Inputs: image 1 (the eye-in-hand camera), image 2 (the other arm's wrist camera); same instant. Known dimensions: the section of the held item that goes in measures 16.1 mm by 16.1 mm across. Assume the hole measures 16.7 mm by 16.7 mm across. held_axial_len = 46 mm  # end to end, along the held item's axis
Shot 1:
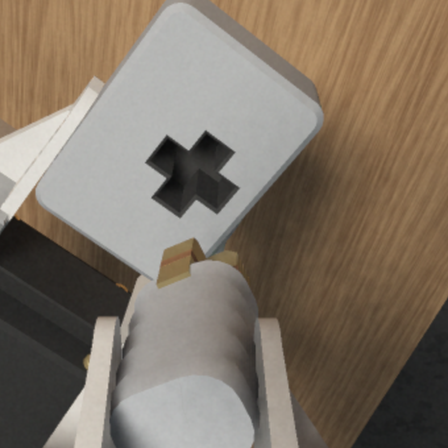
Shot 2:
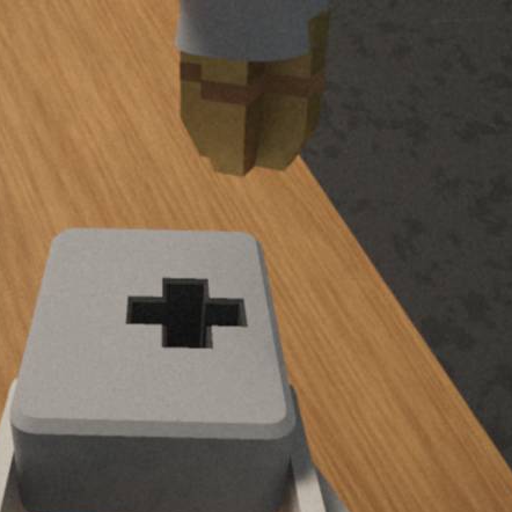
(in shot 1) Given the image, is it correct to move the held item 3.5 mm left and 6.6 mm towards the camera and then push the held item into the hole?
Not yet. Swing the held item's back end 3° away from the camera, pivoting on its tip. Roll it 27° counterclockwise, as seen from its back end. Then make that move, and push it straight in.
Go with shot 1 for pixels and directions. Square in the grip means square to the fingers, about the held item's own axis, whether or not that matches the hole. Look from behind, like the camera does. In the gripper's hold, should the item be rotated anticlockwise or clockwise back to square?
It should be rotated clockwise by 26 degrees.
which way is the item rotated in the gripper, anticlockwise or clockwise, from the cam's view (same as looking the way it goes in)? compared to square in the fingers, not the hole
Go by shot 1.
anticlockwise
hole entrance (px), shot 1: [192, 175]
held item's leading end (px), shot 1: [201, 271]
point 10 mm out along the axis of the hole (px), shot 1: [189, 195]
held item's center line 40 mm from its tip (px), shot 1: [184, 403]
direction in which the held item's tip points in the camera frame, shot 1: [0.07, -0.41, 0.91]
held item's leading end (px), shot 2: [246, 158]
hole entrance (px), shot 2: [186, 310]
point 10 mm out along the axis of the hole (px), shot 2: [189, 254]
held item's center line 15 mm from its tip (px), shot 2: [252, 36]
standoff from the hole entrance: 26.9 mm
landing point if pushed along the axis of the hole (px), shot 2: [230, 327]
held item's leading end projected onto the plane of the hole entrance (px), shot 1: [206, 208]
